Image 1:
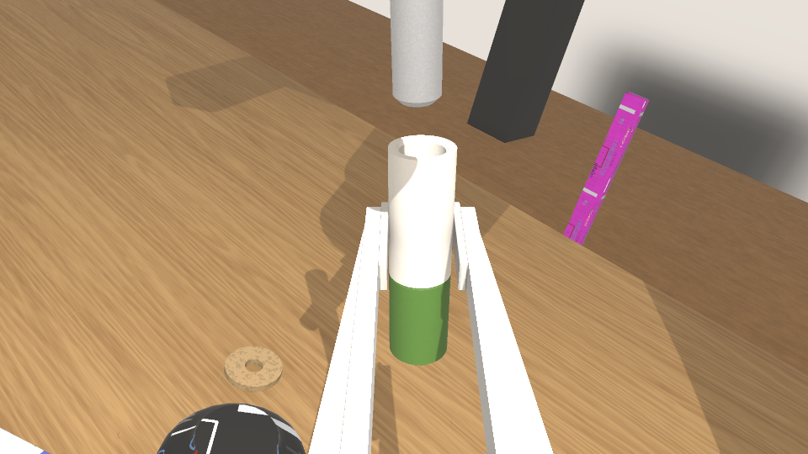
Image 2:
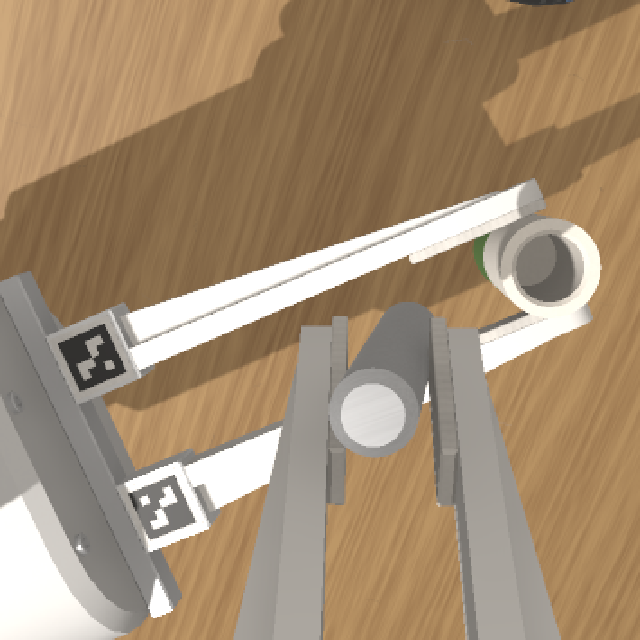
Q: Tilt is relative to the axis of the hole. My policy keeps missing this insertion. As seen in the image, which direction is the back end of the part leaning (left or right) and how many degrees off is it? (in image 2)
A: Left, 4 degrees
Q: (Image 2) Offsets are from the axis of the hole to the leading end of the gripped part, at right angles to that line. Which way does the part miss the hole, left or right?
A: left
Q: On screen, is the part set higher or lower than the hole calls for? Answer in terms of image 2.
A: lower
